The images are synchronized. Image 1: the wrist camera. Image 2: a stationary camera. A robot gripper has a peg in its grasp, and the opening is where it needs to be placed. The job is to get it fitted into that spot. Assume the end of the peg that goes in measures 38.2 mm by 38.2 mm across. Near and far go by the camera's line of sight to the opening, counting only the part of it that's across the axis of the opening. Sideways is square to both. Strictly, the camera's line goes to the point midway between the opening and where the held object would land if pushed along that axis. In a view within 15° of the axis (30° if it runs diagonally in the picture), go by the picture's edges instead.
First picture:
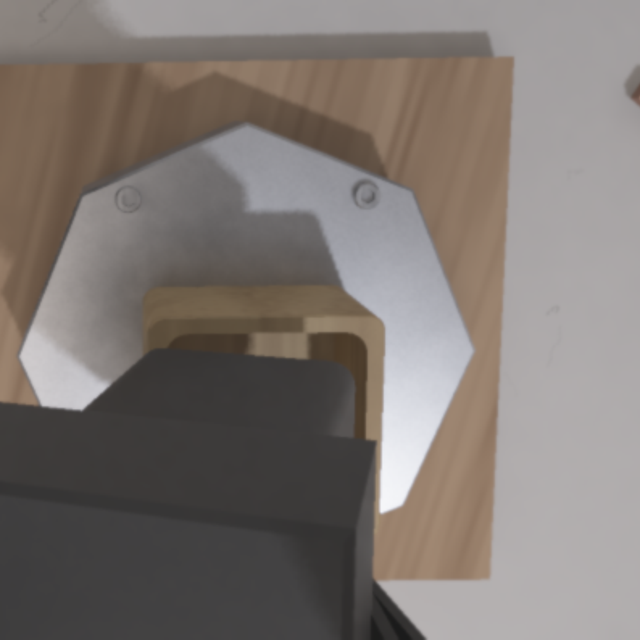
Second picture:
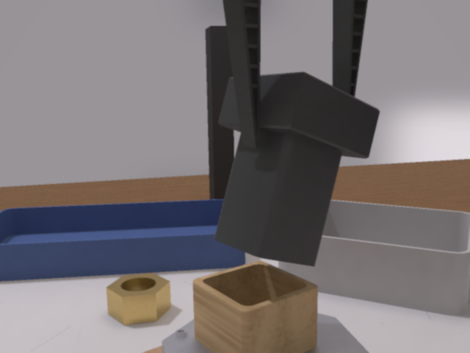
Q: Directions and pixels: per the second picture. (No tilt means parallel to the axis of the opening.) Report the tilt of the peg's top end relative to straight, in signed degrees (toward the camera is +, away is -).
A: -13°
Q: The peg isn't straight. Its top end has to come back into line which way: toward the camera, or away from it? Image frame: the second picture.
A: toward
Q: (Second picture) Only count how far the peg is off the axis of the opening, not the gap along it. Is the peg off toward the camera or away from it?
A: away
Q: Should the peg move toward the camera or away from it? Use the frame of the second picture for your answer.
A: toward
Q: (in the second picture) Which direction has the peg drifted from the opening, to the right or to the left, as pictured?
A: It has drifted to the right.
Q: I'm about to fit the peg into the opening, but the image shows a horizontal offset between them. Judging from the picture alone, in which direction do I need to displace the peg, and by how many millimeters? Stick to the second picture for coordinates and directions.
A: Left, 4.7 mm.
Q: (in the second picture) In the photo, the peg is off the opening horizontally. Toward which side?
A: The right side
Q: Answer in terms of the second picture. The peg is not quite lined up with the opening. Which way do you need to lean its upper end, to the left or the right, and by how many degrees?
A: To the left, 14°
